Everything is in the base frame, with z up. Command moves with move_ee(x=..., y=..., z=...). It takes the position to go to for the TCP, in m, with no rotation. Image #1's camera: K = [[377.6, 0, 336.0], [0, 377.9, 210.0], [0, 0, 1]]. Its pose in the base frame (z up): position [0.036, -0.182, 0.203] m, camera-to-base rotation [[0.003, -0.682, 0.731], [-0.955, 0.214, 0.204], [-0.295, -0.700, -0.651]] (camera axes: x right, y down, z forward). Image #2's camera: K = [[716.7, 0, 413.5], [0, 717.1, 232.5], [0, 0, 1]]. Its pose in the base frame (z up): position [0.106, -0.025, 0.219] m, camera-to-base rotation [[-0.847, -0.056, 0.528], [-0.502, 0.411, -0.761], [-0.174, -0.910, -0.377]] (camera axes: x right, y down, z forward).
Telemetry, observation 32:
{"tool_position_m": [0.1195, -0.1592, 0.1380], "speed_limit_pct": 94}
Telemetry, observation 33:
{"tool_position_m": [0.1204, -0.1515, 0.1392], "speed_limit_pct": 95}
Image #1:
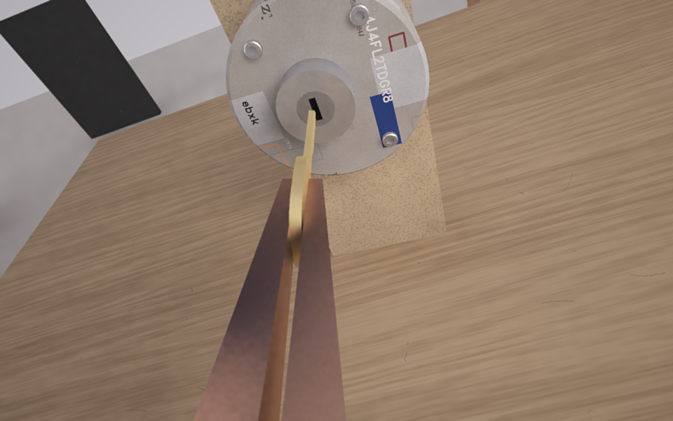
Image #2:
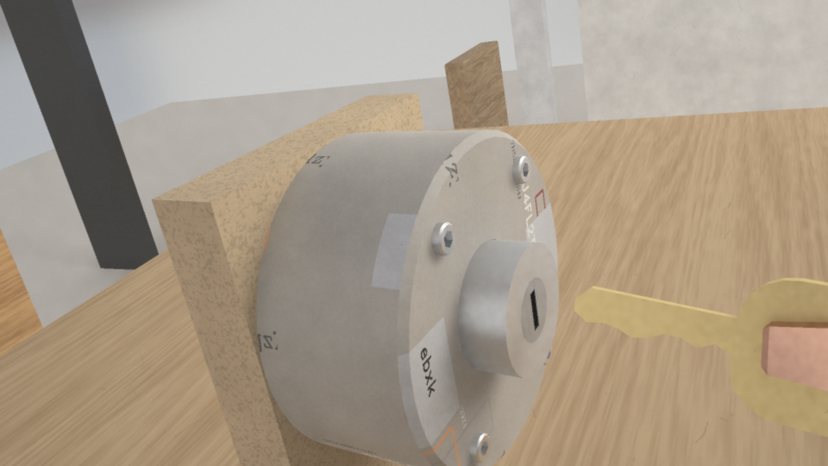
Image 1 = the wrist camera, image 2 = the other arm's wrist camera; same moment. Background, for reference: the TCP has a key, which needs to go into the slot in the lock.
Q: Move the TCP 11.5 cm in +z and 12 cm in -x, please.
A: move_ee(x=0.0004, y=-0.1515, z=0.2542)

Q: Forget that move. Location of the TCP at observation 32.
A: [0.1195, -0.1592, 0.1380]

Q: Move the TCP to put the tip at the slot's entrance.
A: move_ee(x=0.1302, y=-0.1512, z=0.1365)
